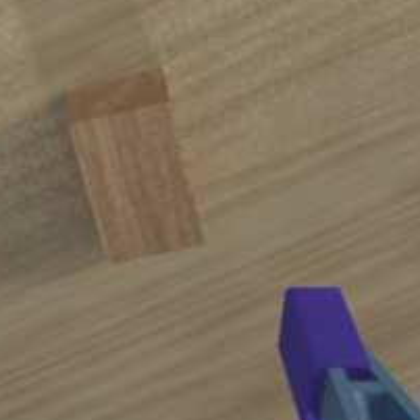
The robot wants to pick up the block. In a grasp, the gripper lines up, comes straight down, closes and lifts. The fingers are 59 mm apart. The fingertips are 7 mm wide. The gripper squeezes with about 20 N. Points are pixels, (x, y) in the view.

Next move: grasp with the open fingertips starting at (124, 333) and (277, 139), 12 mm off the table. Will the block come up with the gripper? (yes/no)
no
